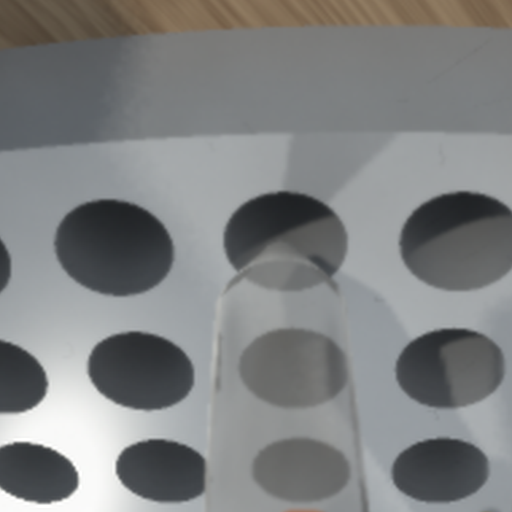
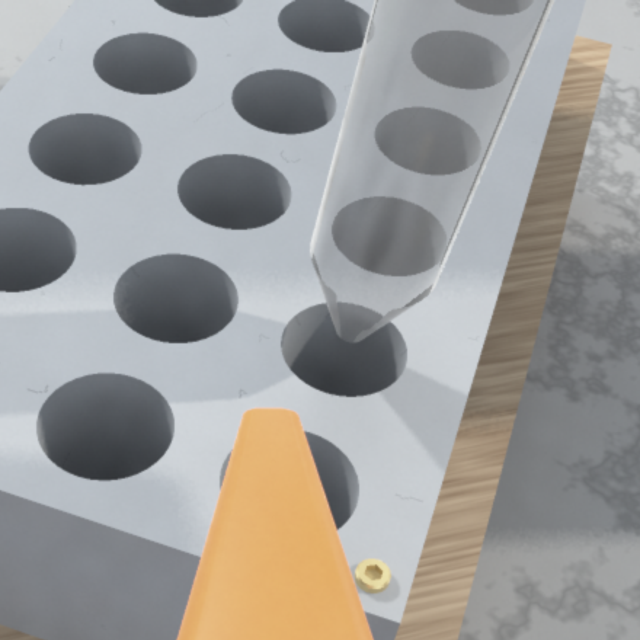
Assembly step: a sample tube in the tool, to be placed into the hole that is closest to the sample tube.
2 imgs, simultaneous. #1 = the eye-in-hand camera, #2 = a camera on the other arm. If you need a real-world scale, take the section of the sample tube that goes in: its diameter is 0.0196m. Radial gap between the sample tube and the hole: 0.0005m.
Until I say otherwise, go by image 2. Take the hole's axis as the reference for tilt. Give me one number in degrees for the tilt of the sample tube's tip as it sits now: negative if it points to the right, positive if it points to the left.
+5°
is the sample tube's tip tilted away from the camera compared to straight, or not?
yes
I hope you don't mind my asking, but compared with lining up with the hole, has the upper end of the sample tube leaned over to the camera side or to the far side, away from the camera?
Camera side
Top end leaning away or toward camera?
toward
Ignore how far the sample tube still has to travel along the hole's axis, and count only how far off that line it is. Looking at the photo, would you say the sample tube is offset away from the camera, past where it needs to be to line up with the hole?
Yes
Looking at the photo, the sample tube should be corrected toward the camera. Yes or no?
Yes
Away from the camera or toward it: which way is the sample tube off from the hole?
away
